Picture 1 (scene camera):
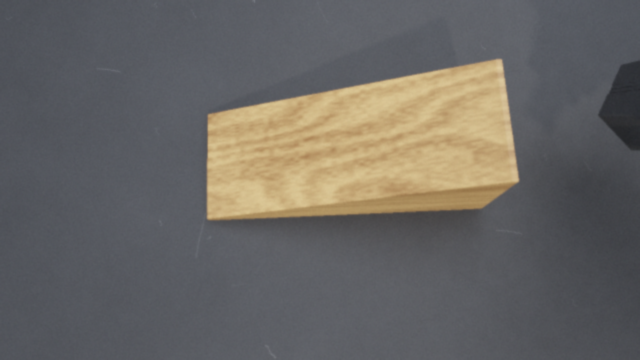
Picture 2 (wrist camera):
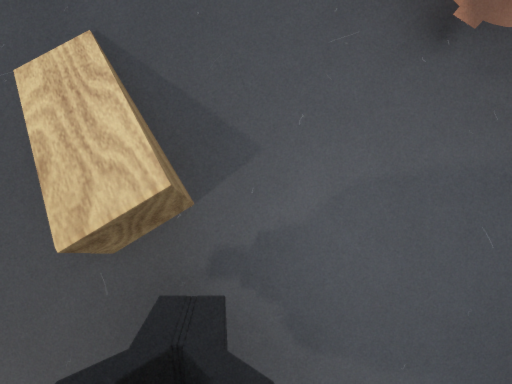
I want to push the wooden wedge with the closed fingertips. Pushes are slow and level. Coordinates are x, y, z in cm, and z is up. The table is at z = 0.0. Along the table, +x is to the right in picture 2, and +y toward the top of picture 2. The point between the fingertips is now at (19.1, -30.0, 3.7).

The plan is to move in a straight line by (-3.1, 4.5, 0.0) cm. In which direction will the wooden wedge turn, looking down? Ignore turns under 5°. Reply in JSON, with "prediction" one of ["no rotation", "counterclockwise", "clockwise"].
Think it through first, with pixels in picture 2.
The push goes from (194, 322) to (112, 193).
In picture 2, it goes mostly up.
The center of mass is at (102, 152). Projected to the push's height, it's at (75, 134).
The push's line passes through the center of mass.
Pushing up, through the center of mass, slides it with almost no turn.
Answer: {"prediction": "no rotation"}

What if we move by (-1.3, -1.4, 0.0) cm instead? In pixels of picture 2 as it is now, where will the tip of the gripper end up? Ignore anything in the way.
(152, 366)

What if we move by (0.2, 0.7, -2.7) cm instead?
(212, 292)
